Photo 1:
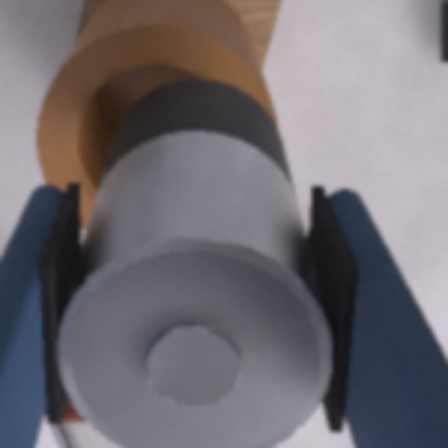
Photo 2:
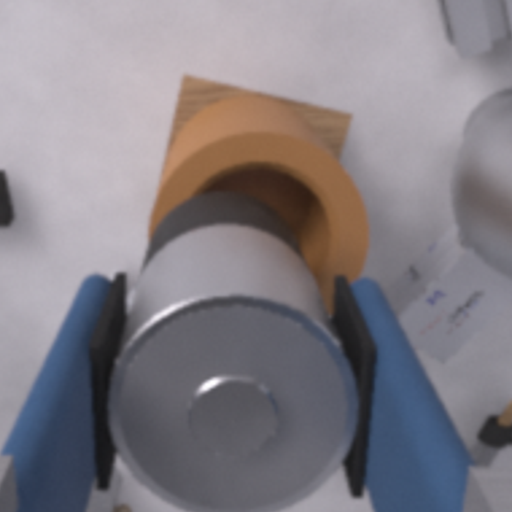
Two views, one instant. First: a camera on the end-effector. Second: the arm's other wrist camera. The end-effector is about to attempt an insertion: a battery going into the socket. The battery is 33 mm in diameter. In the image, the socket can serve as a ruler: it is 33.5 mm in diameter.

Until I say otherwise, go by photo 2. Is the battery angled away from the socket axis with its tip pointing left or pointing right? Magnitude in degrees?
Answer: Left, 1°
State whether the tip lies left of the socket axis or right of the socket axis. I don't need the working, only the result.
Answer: Left
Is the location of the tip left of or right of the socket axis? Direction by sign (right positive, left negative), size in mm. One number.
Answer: -8.1
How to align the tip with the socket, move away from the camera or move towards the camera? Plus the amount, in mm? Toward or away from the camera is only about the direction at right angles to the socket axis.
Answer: Towards, 0.7 mm
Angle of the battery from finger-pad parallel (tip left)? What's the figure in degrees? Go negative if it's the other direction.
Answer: +1
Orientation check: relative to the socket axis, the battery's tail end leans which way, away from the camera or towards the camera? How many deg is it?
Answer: Towards, 2°
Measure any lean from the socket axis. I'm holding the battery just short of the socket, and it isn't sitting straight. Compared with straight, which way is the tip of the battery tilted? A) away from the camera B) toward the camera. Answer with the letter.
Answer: A
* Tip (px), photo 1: x=196, y=161
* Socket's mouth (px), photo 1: x=157, y=145
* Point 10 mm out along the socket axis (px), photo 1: x=155, y=163
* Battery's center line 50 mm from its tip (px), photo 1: x=194, y=309
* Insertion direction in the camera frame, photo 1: [0.05, -0.34, 0.94]
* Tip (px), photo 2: x=222, y=267
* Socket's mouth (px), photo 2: x=257, y=241
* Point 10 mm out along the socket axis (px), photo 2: x=260, y=256
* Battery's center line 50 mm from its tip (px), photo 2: x=230, y=374
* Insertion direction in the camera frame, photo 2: [0.04, -0.32, 0.95]
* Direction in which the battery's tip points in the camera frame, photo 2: [0.02, -0.28, 0.96]
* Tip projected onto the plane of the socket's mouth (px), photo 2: x=222, y=247
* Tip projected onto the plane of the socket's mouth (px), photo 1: x=196, y=139
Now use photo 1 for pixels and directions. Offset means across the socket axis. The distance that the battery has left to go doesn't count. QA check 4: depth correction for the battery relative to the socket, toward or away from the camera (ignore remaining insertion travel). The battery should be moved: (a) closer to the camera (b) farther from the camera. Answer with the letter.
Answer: b
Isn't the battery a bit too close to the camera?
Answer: Yes
